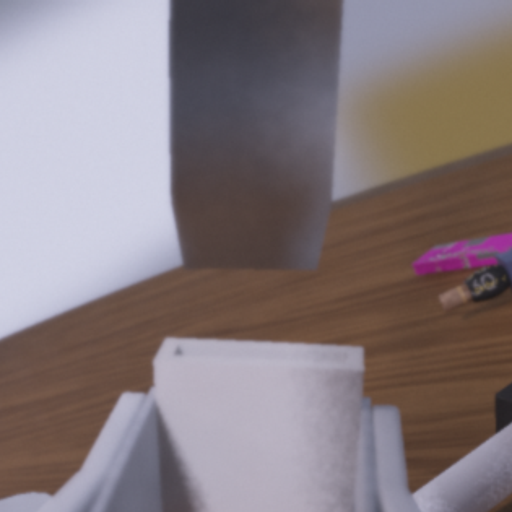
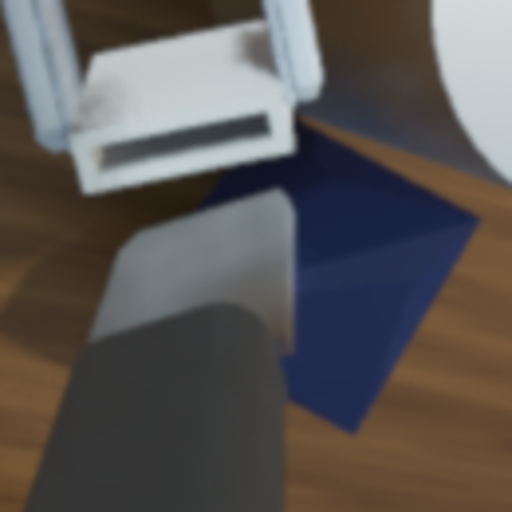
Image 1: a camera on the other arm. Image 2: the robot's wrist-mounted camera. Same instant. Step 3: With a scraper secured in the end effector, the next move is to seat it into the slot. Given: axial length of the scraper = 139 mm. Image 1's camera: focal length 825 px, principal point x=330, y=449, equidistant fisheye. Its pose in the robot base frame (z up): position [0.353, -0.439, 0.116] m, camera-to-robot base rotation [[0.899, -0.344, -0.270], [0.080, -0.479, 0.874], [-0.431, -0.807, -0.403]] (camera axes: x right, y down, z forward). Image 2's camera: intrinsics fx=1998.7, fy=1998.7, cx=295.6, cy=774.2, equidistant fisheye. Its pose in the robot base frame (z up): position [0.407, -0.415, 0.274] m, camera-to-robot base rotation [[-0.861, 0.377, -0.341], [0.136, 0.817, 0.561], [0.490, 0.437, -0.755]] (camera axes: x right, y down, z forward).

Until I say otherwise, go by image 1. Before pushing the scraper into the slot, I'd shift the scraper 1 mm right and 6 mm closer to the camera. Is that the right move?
Not yet. Tilt the scraper's rear end 5° farther from the camera, pivoting on its tip. Twist it 6° clockwise, as seen from its rear end. Then make that move, and push it straight in.
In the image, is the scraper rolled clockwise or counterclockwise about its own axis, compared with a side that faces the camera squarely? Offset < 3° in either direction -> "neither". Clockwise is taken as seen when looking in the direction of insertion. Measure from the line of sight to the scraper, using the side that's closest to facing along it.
neither
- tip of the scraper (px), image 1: x=250, y=268
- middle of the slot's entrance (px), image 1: x=260, y=353
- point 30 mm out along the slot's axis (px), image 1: x=268, y=67
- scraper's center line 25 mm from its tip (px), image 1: x=254, y=39
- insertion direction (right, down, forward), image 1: [-0.05, 0.87, 0.48]
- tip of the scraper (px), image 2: x=209, y=214
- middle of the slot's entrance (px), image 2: x=181, y=142
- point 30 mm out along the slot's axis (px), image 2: x=170, y=237
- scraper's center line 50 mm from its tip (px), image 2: x=182, y=364
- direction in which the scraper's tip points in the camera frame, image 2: [0.00, -0.49, 0.87]
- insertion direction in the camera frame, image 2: [-0.02, -0.56, 0.83]
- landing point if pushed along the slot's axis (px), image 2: x=211, y=191
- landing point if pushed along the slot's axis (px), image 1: x=249, y=333
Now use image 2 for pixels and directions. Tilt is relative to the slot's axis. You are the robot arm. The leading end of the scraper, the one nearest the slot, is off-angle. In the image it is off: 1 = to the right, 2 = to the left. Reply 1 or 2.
1
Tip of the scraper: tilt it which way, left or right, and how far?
2° to the left
